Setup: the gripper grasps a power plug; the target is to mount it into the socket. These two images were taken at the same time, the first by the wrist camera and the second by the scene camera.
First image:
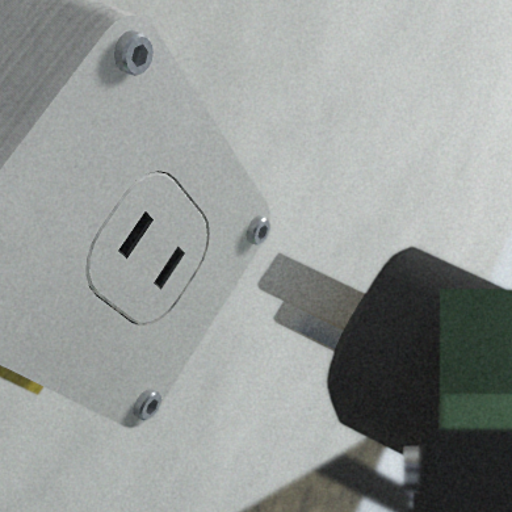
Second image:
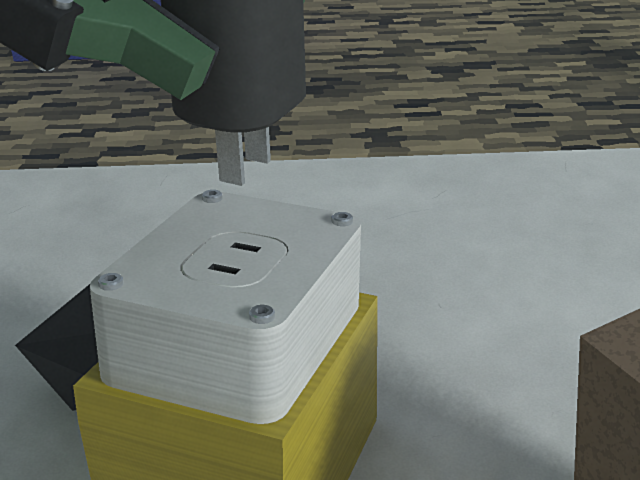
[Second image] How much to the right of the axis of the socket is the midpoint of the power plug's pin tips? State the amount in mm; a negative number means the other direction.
3.3
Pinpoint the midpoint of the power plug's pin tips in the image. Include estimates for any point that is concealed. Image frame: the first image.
(275, 287)
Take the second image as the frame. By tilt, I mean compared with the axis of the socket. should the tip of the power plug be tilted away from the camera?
no
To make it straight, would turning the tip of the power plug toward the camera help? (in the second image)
Yes
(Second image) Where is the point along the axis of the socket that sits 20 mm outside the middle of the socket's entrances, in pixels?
(232, 186)
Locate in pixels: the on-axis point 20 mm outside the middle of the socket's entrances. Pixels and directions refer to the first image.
(250, 297)
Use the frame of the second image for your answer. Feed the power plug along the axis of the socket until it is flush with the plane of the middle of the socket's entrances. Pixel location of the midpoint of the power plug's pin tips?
(248, 257)
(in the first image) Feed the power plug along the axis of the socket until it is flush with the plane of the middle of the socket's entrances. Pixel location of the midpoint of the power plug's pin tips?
(158, 233)
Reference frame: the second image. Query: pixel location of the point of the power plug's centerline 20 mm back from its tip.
(240, 96)
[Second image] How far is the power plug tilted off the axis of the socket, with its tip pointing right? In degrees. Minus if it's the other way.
2.1
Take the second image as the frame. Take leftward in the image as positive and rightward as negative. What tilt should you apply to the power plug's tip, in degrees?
2.1°
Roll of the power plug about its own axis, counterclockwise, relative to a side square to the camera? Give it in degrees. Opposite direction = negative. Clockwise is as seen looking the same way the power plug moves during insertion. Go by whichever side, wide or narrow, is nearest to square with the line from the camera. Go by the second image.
-31.9
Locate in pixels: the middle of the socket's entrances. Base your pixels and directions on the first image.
(153, 252)
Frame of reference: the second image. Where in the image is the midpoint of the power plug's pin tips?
(245, 172)
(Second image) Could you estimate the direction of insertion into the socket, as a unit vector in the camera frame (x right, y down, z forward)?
[-0.01, 0.89, 0.46]
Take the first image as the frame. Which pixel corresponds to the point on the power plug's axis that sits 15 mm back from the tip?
(356, 327)
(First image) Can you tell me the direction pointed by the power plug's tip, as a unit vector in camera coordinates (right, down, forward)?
[-0.89, -0.42, 0.18]
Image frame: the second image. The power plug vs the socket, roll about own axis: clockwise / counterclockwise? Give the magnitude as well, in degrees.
5.0° clockwise
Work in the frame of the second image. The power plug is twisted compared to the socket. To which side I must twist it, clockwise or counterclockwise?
Counterclockwise
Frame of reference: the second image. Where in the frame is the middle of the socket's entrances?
(235, 257)
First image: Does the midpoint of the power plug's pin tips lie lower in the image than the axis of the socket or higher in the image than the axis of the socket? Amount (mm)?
3.1 mm higher
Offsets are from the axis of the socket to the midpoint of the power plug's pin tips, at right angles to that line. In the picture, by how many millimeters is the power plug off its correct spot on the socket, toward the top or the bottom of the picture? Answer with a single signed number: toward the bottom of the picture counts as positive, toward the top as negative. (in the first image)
-3.1 mm
